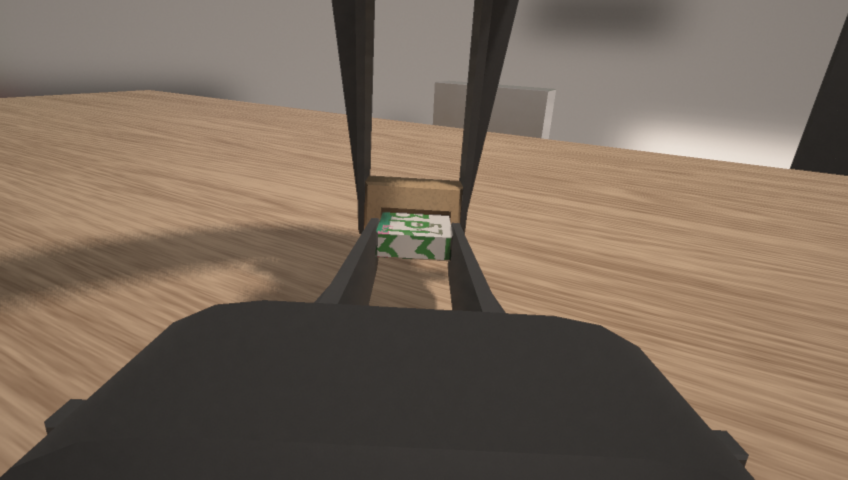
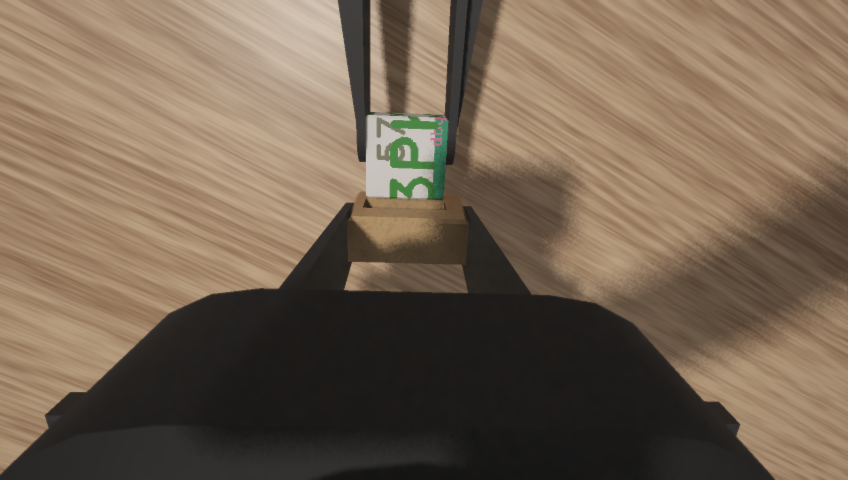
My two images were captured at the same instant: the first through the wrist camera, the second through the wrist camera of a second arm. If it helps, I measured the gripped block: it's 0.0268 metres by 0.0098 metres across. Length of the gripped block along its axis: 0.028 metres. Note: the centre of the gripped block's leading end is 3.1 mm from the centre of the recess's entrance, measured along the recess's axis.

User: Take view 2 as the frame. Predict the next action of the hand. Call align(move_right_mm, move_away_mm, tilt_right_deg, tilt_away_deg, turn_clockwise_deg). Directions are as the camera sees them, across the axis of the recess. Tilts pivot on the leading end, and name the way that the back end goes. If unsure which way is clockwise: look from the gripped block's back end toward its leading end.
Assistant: align(0.0, 0.0, 0, 0, 0)
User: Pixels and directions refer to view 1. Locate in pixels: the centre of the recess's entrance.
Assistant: [415, 223]
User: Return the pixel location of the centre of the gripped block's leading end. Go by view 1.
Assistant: [415, 225]
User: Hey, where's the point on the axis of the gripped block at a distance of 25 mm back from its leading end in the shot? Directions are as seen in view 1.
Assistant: [414, 244]
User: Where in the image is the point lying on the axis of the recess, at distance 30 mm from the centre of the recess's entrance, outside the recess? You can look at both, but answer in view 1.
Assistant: [414, 246]
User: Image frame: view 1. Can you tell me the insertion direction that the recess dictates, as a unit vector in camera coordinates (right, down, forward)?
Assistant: [0.00, -0.30, 0.95]
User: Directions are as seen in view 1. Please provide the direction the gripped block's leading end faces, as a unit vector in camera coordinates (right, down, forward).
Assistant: [0.00, -0.30, 0.95]
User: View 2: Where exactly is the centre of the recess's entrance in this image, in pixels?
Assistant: [405, 203]
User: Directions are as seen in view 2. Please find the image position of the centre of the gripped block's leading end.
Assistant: [405, 195]
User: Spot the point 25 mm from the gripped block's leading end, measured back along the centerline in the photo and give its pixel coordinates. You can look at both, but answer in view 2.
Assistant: [407, 123]
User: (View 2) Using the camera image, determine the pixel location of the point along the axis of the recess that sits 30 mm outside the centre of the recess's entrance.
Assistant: [407, 117]
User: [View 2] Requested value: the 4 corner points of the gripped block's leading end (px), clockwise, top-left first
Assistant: [370, 190], [440, 193], [441, 199], [368, 197]
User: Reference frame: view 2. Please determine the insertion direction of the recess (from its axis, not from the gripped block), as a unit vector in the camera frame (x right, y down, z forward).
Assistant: [-0.04, 0.92, 0.38]
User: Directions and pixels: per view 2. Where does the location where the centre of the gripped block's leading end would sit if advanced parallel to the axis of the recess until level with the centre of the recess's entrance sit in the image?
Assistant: [405, 203]
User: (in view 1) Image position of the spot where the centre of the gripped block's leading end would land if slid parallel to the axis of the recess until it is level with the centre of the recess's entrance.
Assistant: [415, 223]
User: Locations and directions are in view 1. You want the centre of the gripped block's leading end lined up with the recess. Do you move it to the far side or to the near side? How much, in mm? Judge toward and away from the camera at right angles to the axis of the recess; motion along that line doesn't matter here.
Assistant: 0.0 mm
